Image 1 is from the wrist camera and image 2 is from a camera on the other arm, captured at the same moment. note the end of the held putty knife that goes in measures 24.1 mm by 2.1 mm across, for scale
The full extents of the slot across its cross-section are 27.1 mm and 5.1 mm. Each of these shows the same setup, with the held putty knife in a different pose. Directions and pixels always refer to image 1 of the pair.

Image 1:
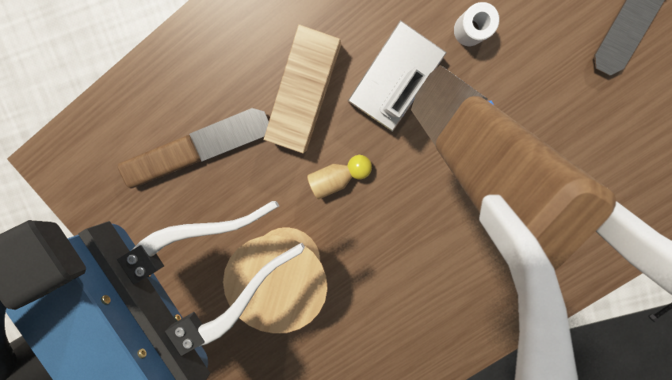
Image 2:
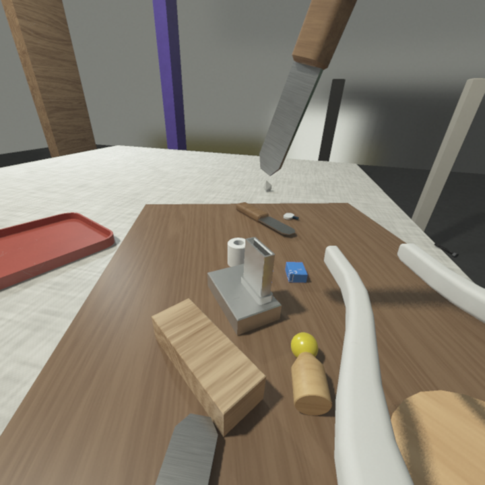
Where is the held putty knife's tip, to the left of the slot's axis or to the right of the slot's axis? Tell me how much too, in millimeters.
0 mm

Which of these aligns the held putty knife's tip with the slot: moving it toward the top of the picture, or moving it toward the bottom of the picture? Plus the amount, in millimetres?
0 mm

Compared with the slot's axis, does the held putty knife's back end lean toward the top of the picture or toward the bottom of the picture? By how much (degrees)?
Down, 17 degrees

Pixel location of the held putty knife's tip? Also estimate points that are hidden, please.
(423, 85)

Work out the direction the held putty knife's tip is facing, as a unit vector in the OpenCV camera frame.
[-0.03, -0.46, 0.89]

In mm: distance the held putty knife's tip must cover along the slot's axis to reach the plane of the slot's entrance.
59 mm

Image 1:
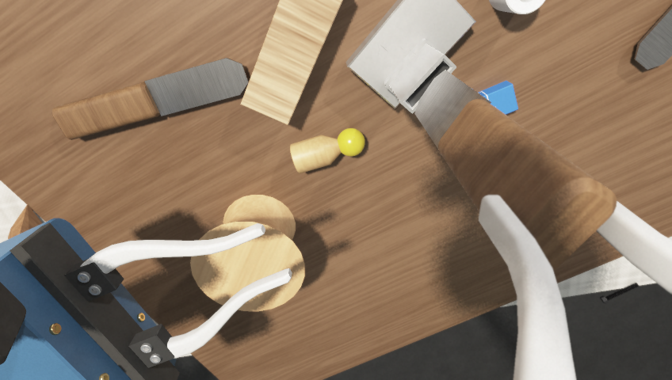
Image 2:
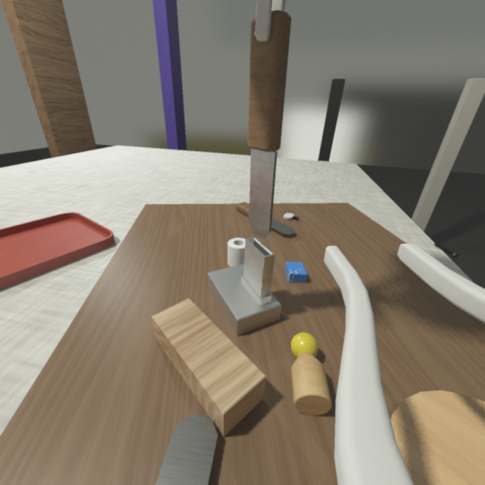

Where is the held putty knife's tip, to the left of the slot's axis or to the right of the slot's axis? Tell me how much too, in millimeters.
Left, 3 mm

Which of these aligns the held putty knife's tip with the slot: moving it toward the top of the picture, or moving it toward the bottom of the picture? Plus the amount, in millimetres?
0 mm

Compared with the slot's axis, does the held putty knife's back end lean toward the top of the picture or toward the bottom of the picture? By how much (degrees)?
Up, 1 degree

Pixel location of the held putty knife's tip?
(427, 89)

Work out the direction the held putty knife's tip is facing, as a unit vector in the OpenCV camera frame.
[-0.01, -0.45, 0.89]

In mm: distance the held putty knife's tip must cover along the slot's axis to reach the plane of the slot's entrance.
11 mm

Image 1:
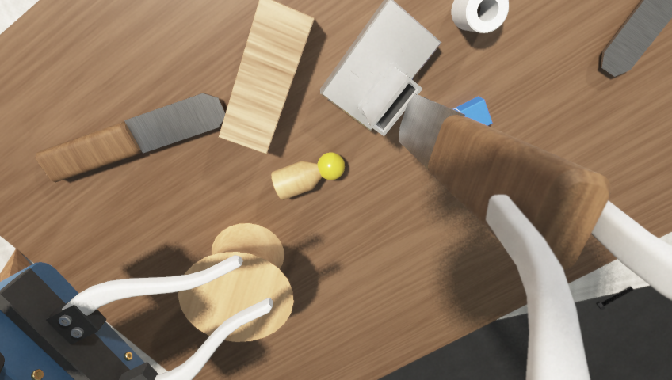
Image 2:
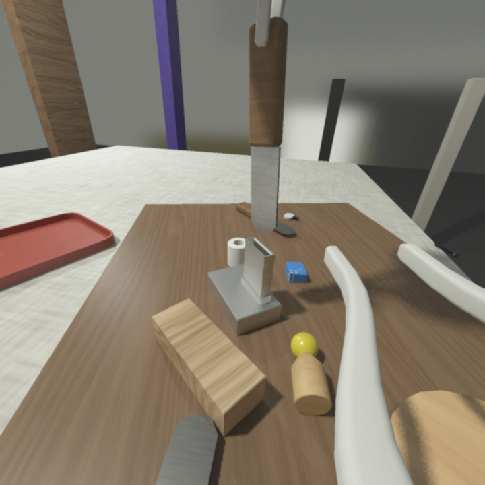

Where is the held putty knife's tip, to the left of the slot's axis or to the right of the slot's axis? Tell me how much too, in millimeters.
Right, 2 mm

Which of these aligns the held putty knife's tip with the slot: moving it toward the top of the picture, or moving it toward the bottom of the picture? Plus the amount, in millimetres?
Up, 2 mm

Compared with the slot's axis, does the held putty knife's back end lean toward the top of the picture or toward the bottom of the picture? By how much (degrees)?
Up, 5 degrees

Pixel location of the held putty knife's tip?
(404, 116)

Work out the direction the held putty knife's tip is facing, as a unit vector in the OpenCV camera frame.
[-0.10, -0.34, 0.93]

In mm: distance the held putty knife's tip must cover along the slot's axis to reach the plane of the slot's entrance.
12 mm

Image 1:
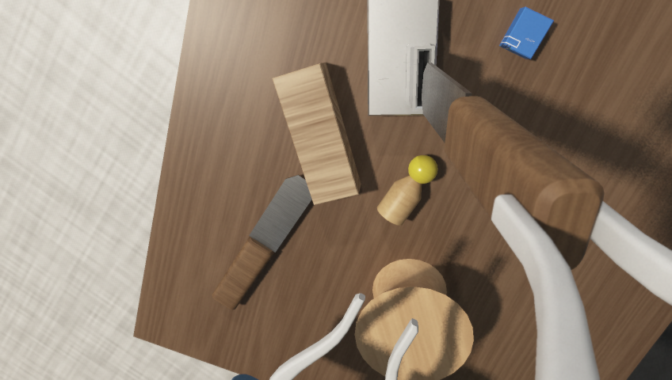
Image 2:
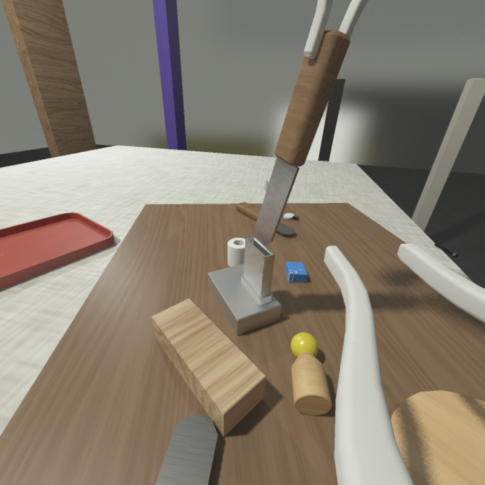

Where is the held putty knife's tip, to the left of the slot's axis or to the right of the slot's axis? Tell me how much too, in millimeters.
0 mm

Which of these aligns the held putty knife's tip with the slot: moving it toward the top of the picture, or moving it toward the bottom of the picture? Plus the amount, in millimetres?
Up, 2 mm

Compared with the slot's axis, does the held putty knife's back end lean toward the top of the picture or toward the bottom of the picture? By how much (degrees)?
Down, 9 degrees

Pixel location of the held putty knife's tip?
(423, 85)

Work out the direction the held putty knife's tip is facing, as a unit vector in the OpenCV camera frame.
[-0.03, -0.46, 0.89]

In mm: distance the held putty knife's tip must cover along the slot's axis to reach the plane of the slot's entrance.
6 mm
